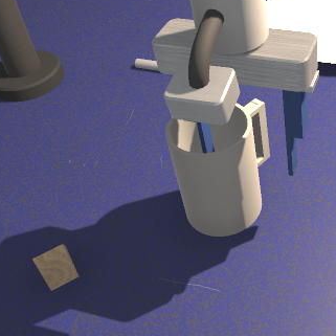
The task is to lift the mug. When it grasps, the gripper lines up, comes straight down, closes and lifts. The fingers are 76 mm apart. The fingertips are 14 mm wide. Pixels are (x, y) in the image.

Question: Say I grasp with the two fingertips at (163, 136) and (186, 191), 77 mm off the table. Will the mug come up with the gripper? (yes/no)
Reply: no
